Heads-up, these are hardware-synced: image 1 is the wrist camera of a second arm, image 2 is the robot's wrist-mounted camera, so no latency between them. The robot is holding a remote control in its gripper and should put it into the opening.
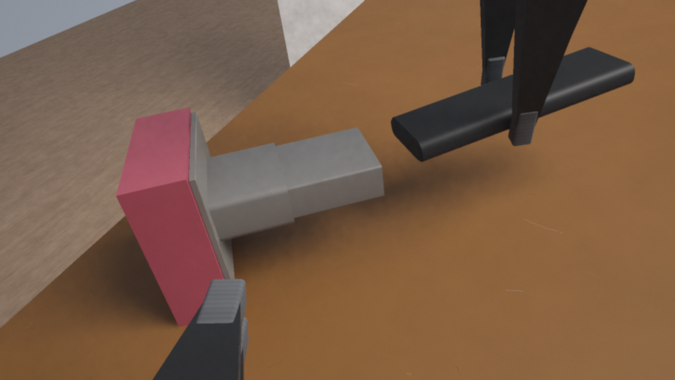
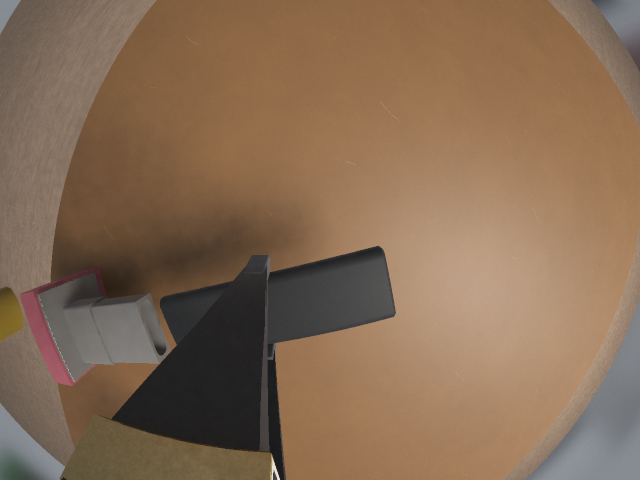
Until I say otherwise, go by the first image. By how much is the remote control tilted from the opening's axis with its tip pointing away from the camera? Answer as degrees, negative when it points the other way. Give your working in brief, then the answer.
Tip at (404, 139)
50 mm back along its center line: (486, 109)
If it were straight, that would be at (489, 119)
The difference has a component of 0.8 px further from the camera
At about 0.83 px/mm, that's 0.8 / 0.83 = 1.0 mm
Its rear end leans asin(1.0 / 50) = 1° that way, so its tip points nearer to the camera
Answer: -1
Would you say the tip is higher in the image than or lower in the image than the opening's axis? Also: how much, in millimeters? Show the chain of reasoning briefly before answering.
Tip at (404, 139), opening at (370, 160)
Gap along the axis ≈ 20.9 mm
Pushed straight in, it lands at (367, 148)
Its miss has a component of 11.9 px toward the top of the picture
Scale that way ≈ 1.86 px/mm
Offset = 11.9 / 1.86 = 6.4 mm
Answer: higher, 6.4 mm
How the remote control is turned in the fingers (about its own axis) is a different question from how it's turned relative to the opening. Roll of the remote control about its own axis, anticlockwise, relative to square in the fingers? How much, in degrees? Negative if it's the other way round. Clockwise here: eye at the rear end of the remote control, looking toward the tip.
-10
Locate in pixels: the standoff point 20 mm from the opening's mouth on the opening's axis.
(405, 151)
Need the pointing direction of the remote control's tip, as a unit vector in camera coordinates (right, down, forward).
[-0.93, 0.35, -0.13]
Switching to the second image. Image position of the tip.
(173, 325)
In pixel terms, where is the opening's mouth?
(153, 328)
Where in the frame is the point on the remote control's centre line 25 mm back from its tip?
(205, 320)
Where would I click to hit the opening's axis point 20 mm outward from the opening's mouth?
(177, 326)
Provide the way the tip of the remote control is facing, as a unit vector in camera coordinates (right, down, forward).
[-0.97, 0.24, 0.06]
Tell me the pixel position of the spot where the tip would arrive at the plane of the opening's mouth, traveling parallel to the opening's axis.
(148, 327)
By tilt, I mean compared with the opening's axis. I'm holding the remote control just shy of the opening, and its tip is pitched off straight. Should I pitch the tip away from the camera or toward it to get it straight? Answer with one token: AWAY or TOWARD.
TOWARD
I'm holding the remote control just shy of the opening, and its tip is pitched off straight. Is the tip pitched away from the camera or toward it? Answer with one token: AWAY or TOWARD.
AWAY
